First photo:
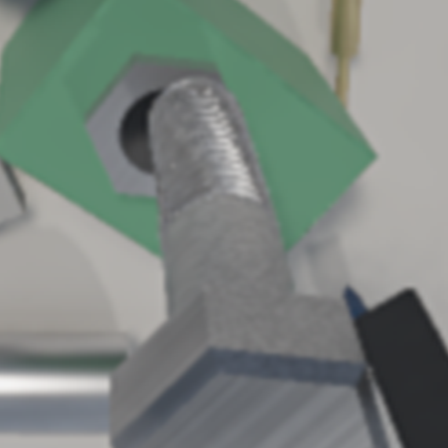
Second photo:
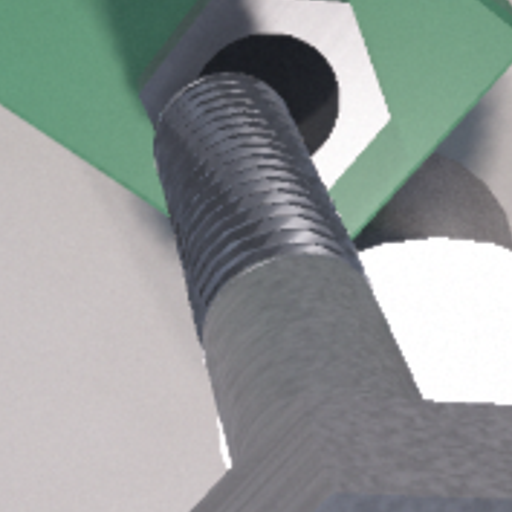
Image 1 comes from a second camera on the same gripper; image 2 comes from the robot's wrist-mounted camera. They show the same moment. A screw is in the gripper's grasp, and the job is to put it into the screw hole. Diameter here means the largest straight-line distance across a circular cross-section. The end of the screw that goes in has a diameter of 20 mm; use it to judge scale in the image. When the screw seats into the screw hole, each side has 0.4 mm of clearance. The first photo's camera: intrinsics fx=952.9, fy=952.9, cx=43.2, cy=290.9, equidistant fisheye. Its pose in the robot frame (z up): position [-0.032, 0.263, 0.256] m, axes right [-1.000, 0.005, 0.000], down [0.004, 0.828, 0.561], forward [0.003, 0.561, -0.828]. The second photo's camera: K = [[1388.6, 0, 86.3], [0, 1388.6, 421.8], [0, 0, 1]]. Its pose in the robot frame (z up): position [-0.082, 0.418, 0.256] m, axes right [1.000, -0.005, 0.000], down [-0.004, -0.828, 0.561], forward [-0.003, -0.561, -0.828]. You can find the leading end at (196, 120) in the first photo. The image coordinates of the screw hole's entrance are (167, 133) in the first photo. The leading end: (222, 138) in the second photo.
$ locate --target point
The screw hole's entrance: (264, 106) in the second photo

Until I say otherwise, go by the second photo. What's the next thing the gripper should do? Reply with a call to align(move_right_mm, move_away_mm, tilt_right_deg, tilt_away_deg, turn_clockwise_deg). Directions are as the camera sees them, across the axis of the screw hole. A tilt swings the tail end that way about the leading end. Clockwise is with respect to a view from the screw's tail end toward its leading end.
align(6.6, -2.1, -3, -2, 0)
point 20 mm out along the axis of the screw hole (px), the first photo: (178, 177)
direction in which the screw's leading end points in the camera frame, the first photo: [0.06, -0.55, 0.83]
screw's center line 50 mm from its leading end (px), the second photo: (288, 323)
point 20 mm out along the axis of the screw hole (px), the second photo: (281, 166)
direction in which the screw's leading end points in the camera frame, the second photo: [-0.06, -0.57, 0.82]
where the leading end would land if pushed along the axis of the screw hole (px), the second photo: (221, 133)
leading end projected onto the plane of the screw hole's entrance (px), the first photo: (195, 117)

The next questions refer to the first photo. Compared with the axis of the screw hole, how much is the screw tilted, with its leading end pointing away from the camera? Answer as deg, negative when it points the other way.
2

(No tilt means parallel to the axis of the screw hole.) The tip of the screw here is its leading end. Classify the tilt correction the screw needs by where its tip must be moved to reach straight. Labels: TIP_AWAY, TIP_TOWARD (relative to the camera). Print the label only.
TIP_TOWARD

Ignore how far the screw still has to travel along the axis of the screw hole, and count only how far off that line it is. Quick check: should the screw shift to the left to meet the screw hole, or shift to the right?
It should shift to the left.
